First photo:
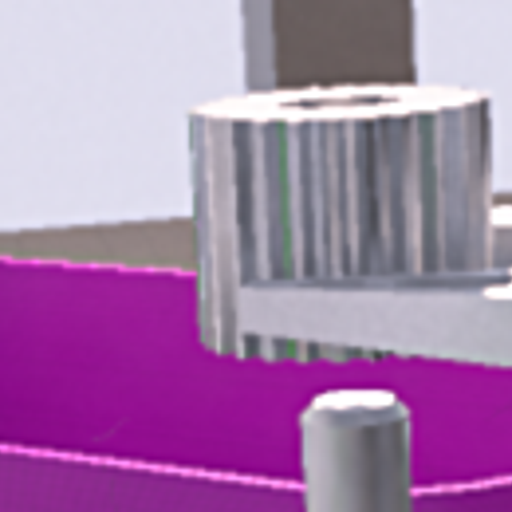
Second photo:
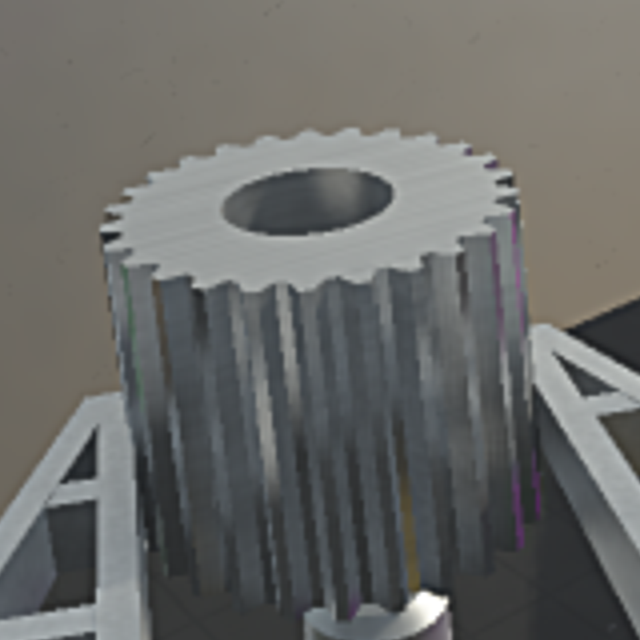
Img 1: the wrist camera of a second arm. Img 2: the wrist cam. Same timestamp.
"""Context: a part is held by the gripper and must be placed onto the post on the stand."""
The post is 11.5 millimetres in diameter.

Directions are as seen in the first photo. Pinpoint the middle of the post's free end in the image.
[354, 402]
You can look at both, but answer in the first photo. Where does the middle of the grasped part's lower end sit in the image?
[347, 332]
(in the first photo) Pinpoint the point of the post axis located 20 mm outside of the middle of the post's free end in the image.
[346, 215]
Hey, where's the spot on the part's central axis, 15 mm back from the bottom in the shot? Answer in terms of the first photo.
[342, 190]
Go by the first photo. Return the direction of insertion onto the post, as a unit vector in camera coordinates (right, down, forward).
[0.06, 0.95, 0.32]
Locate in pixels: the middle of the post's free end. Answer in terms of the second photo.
[371, 579]
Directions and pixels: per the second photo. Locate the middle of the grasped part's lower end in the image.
[340, 491]
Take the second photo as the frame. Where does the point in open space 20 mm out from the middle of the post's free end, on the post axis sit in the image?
[343, 343]
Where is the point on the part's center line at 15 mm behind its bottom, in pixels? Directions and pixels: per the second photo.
[319, 311]
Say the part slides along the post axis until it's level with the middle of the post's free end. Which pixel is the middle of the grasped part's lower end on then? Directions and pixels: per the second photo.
[351, 583]
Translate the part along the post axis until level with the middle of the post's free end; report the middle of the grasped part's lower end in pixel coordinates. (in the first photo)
[350, 405]
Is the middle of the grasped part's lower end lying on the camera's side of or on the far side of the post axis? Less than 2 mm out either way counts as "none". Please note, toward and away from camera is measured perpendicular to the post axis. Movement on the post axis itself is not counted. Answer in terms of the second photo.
none
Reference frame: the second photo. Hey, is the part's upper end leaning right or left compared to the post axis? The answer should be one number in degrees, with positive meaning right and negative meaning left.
1
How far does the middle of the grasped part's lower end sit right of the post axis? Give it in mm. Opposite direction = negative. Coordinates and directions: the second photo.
-1.6
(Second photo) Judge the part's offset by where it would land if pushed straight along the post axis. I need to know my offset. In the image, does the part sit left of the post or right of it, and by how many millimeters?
Left of it, 1.6 mm
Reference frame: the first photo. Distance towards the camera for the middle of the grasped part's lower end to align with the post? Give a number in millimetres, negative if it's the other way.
-1.6
